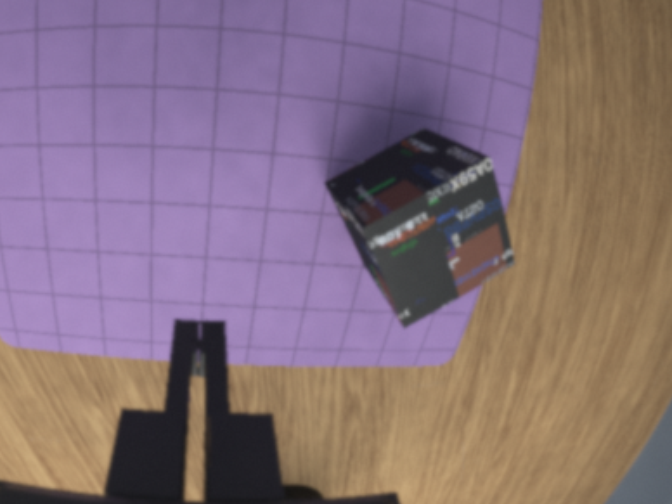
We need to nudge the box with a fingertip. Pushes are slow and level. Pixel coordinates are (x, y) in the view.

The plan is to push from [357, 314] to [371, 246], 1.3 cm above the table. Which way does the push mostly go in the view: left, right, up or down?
up

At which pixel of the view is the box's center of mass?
[418, 220]

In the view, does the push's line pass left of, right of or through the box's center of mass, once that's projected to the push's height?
Left of it

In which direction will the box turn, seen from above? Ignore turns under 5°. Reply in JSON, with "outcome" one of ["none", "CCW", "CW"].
{"outcome": "CW"}
